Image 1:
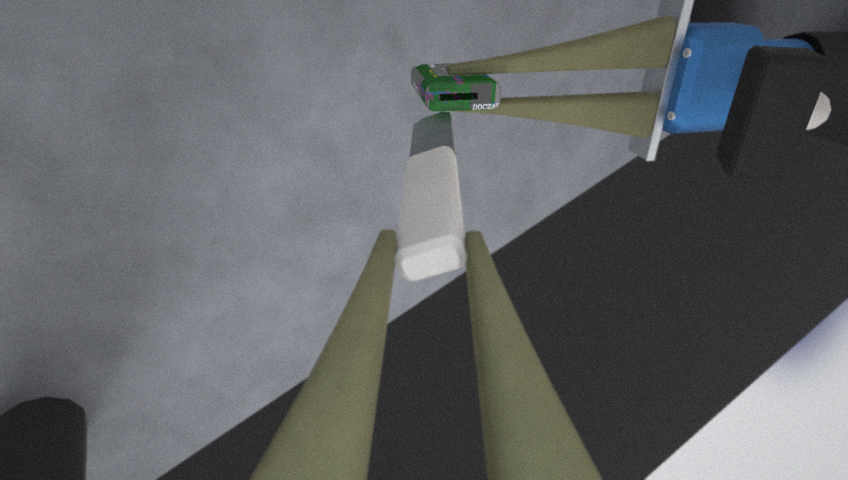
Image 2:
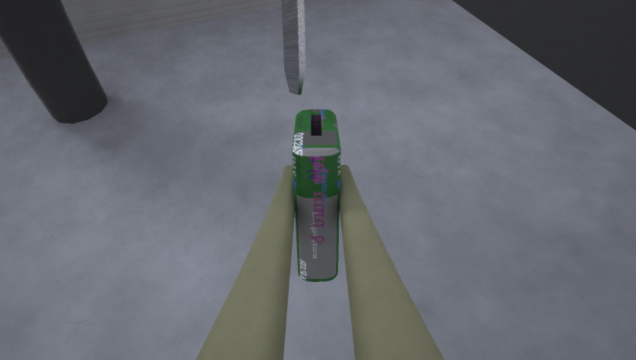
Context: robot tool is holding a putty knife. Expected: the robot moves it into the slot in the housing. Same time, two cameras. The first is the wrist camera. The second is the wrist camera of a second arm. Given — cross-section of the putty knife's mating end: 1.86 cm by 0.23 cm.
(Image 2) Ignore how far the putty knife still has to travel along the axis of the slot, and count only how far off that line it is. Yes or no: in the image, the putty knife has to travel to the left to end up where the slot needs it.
No
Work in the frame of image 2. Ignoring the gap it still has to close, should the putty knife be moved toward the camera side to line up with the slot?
Yes
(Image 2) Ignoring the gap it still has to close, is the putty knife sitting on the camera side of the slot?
No
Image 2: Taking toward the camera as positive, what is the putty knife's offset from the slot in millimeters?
-14.8 mm
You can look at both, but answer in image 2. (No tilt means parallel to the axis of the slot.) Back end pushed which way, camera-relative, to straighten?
Toward the camera.
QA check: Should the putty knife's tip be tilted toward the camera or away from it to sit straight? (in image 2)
The tip should be tilted 11.0° away from the camera.
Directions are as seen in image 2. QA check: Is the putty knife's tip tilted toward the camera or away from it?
The tip is tilted 11.0° toward the camera.
